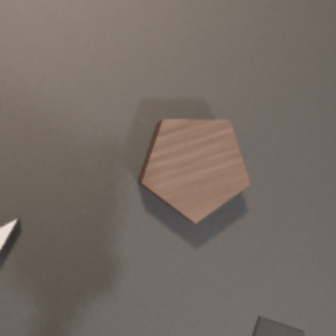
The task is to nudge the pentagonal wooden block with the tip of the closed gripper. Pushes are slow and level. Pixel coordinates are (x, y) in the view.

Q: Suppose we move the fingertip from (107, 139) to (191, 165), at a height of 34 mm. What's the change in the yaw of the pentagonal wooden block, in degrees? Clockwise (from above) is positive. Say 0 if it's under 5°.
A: 0
